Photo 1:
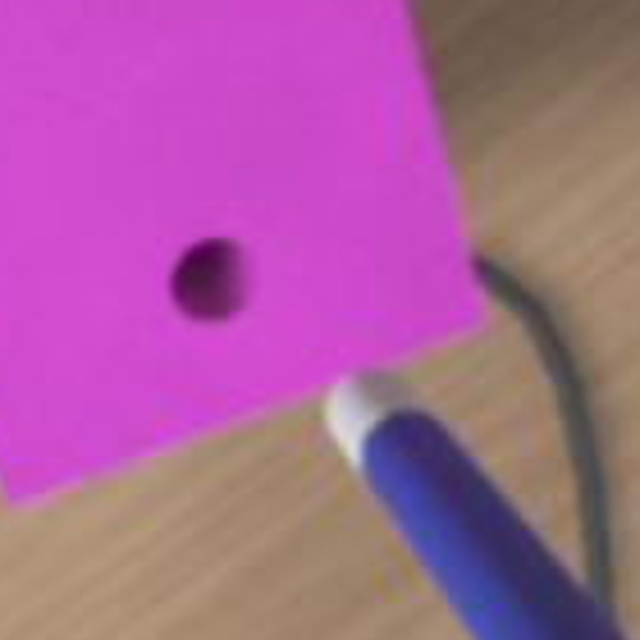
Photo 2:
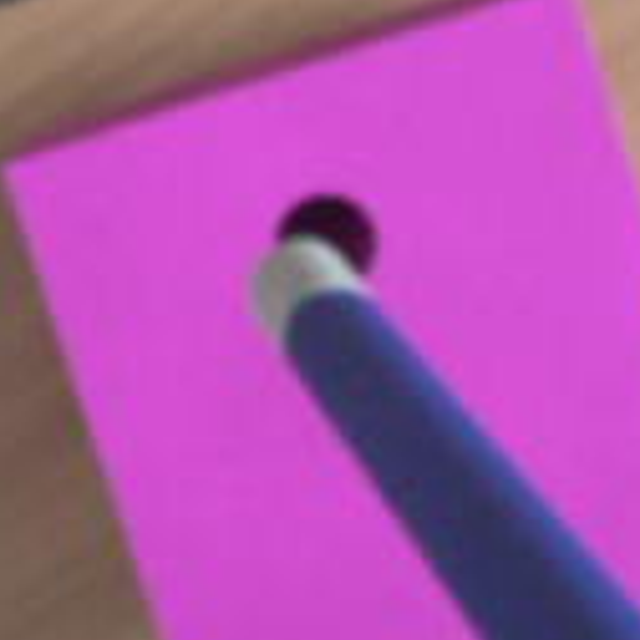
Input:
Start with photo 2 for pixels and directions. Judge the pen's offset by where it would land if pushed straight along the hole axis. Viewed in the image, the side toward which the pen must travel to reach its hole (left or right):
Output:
Right
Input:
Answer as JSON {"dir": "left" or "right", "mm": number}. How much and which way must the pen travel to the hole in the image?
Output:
{"dir": "right", "mm": 4.1}
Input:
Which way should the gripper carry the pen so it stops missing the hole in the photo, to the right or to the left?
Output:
It should carry it to the right.
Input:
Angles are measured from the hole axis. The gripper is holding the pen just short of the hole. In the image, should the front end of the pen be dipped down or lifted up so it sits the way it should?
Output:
down
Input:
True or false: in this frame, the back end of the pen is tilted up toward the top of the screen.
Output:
False
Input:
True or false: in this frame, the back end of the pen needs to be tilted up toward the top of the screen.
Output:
True
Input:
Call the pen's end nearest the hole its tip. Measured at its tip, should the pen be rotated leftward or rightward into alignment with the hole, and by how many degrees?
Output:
Rightward, 9°
